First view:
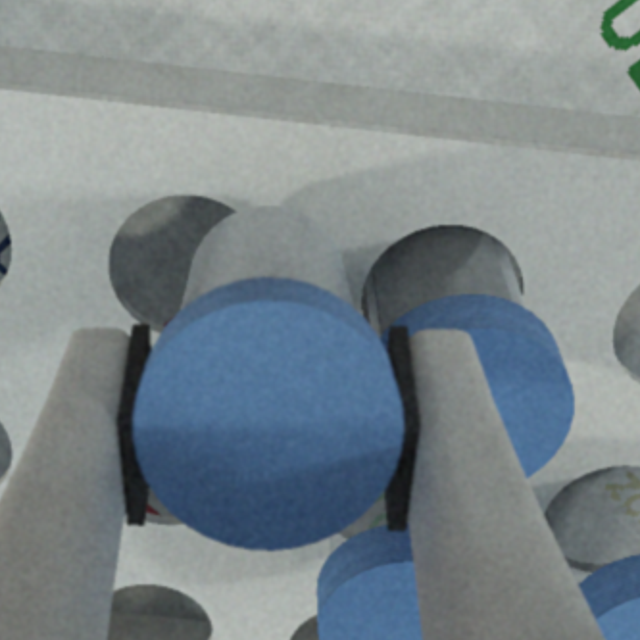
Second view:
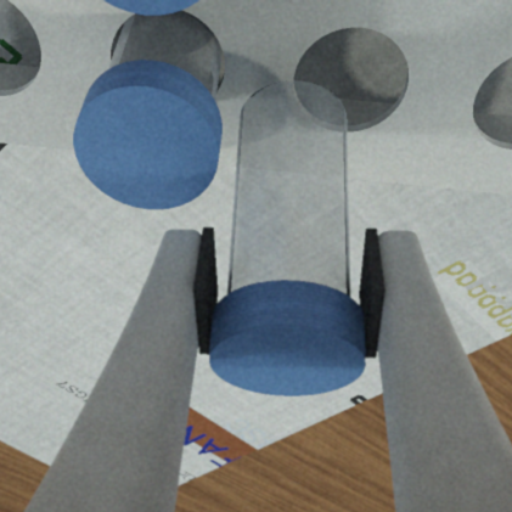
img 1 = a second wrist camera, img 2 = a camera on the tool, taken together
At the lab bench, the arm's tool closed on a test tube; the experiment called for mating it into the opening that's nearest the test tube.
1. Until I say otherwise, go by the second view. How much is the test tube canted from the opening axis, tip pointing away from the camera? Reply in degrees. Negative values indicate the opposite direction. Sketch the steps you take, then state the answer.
Tip at (292, 117)
30 mm back along its center line: (289, 256)
If it were straight, that would be at (290, 227)
The difference has a component of 32.5 px further from the camera
At about 4.82 px/mm, that's 32.5 / 4.82 = 6.7 mm
Its tail end leans asin(6.7 / 30) = 13° that way, so its tip points nearer to the camera
Final answer: -13

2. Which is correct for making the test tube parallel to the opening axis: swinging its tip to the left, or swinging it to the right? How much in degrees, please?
Left, 1°

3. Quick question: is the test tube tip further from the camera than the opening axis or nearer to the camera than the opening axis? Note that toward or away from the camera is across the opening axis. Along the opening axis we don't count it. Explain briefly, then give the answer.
The second view: tip at (292, 117), opening at (350, 82)
The first view: tip at (266, 281), opening at (187, 269)
Let g be the gap along the axis, d the offset away from the second view's camera, and s the offset to the right in the second view
s ≈ -10.6 mm
In the second view it looks 4.6 mm out along the axis: 0.5 g + 0.86 d + 0.06 s = 4.6
In the first view it looks 0.2 mm out along the axis: 0.46 g - 0.86 d + 0.2 s = 0.2
Solving: g = 7.9 mm, d = 1.5 mm
Final answer: Further
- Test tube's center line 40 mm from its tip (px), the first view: (267, 394)
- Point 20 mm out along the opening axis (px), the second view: (355, 146)
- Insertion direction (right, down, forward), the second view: [0.06, -0.75, 0.66]
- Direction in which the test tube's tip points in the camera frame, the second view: [0.06, -0.88, 0.48]
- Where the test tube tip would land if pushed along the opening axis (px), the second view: (293, 94)
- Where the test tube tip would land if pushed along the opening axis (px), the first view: (267, 253)
